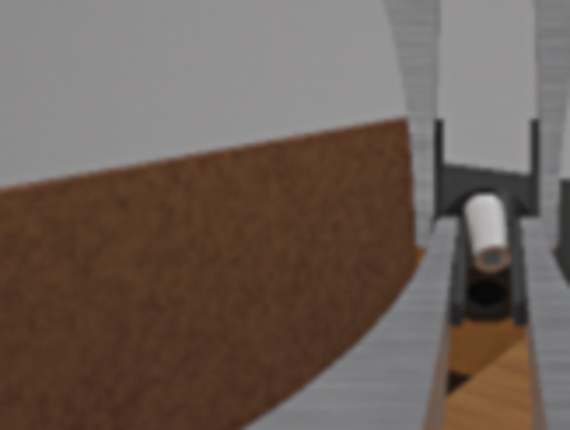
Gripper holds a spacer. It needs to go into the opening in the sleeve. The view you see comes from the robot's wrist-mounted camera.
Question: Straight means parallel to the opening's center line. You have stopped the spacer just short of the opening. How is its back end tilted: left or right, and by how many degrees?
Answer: Right, 8°
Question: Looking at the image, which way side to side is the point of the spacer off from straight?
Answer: Left
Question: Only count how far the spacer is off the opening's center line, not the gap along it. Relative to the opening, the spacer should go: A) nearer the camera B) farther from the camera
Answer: B
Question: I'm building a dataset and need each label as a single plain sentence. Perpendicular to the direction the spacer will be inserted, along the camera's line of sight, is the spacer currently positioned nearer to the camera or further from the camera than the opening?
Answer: It is positioned nearer to the camera.
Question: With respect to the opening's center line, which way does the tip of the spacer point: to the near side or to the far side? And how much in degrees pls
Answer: Near side, 8°
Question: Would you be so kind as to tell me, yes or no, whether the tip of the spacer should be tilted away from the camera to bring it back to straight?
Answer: Yes
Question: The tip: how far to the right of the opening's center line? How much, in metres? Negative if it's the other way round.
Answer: -0.0008
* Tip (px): [483, 208]
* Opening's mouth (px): [486, 295]
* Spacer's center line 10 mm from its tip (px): [490, 243]
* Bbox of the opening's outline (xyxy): [467, 281, 505, 309]
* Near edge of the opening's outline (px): [486, 281]
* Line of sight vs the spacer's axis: 45°
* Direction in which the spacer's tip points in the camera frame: [-0.13, -0.70, 0.70]
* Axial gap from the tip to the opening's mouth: 0.0011 m
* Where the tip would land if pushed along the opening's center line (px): [483, 205]
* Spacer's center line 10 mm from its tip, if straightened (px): [483, 238]
